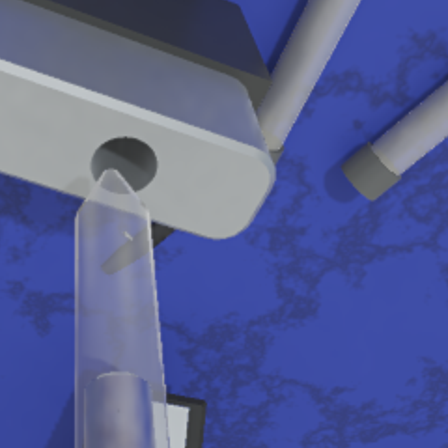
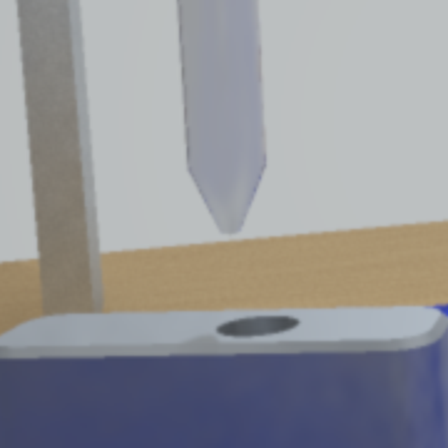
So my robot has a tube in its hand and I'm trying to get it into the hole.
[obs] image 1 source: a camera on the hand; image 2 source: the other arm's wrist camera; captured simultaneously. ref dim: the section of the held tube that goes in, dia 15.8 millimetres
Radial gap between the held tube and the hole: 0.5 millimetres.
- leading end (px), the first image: [110, 175]
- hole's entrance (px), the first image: [124, 166]
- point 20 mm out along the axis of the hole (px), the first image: [127, 211]
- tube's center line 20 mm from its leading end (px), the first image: [113, 239]
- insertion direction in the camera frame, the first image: [0.00, -0.54, 0.84]
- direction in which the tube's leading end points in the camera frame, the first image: [-0.01, -0.68, 0.73]
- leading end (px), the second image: [230, 231]
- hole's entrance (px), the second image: [257, 325]
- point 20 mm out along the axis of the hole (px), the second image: [251, 229]
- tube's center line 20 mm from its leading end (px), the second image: [225, 139]
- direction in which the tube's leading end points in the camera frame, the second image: [-0.01, 0.96, 0.26]
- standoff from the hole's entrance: 19 mm
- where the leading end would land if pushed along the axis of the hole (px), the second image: [236, 318]
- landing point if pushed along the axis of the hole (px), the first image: [109, 135]
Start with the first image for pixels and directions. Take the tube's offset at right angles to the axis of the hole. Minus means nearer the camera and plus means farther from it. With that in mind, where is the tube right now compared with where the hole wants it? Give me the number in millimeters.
-9 mm
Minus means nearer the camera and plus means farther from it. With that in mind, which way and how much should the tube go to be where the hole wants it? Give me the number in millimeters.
+9 mm
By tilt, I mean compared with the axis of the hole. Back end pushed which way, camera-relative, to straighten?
Toward the camera.
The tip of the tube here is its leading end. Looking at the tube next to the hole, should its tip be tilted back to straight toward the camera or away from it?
Its tip should be tilted back away from the camera.
